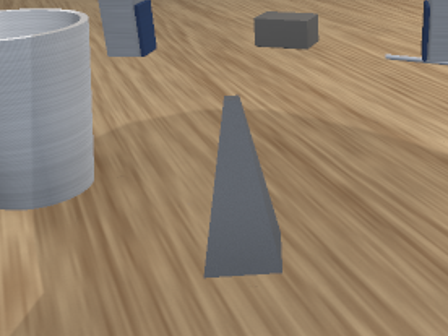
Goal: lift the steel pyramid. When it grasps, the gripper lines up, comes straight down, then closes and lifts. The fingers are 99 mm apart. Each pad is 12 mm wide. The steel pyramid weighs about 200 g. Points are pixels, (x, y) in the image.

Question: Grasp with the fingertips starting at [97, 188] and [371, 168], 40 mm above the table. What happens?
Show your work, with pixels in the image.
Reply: Way in: clear.
The fingers overlap it by 15 mm from their tips.
Width at the pads: 14 mm
Once gripped, the pads press on it about 10° from head-on.
Weight: about 200 g
Center of mass: [240, 211], 6 mm horizontally from the middle of where it's gripped
The pads can hold that.
Answer: It's held firmly, and lifts cleanly.
